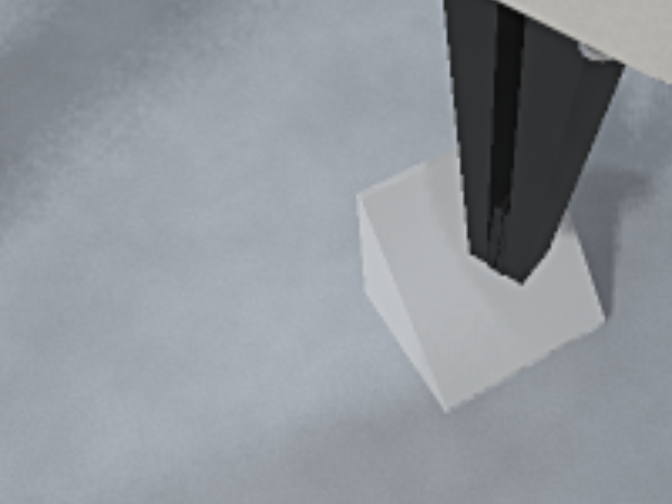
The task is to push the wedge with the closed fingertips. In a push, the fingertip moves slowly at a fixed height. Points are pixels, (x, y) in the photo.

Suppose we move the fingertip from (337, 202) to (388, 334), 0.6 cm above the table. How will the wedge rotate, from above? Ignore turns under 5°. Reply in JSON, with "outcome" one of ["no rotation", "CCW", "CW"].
{"outcome": "CCW"}
